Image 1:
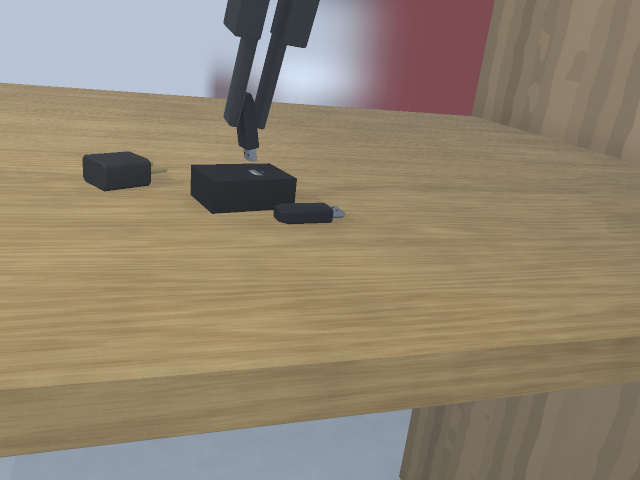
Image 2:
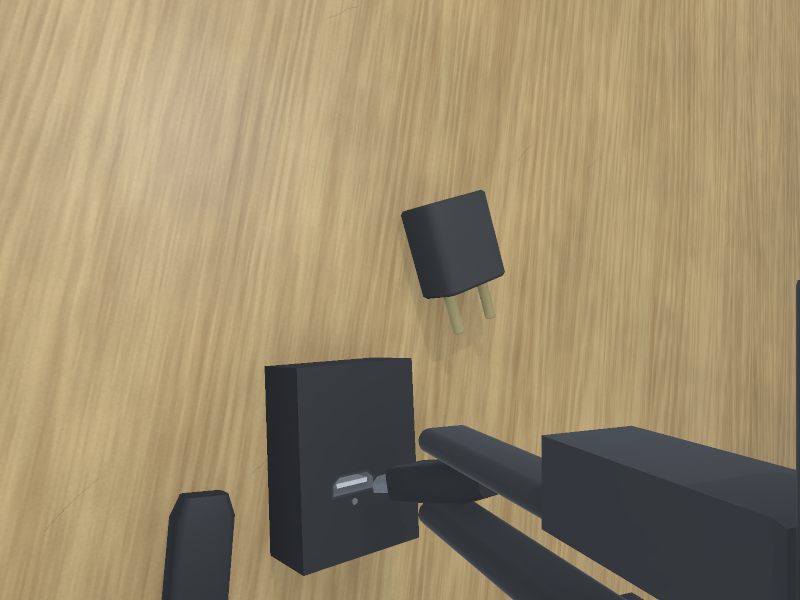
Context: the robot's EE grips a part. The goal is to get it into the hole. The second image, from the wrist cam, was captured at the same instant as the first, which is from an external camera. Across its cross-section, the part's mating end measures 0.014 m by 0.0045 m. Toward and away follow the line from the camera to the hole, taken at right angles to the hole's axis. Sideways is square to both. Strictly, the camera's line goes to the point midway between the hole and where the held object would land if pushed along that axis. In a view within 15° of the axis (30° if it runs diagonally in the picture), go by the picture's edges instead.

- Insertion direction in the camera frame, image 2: [-0.62, 0.06, 0.78]
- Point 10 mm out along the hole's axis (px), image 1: [256, 158]

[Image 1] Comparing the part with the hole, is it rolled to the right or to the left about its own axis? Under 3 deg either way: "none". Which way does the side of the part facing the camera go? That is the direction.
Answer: none

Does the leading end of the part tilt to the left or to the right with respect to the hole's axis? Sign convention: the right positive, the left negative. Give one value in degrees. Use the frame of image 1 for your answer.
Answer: 10

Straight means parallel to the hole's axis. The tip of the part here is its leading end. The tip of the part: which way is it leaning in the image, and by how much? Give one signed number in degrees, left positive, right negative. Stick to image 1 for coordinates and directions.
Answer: -10°

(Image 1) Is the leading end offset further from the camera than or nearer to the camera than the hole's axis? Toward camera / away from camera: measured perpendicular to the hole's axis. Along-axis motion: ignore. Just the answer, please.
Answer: Further
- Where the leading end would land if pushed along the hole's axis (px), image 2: [377, 476]

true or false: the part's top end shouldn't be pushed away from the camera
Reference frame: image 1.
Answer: false

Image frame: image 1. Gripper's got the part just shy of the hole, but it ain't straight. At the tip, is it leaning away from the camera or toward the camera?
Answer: Away
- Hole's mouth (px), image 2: [353, 483]
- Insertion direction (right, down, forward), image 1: [-0.11, 0.93, 0.35]
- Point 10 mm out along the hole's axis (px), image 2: [372, 489]
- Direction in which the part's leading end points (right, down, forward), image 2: [-0.60, 0.24, 0.76]
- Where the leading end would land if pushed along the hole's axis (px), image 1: [249, 169]
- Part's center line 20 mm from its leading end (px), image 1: [247, 130]
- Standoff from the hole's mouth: 7.0 mm
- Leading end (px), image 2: [390, 480]
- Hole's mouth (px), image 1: [255, 172]
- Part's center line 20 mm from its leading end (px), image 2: [432, 480]

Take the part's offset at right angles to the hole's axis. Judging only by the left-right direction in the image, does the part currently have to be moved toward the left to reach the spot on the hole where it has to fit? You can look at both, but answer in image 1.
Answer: No

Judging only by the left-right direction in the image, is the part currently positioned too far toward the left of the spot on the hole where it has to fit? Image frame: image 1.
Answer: Yes
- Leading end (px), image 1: [250, 159]
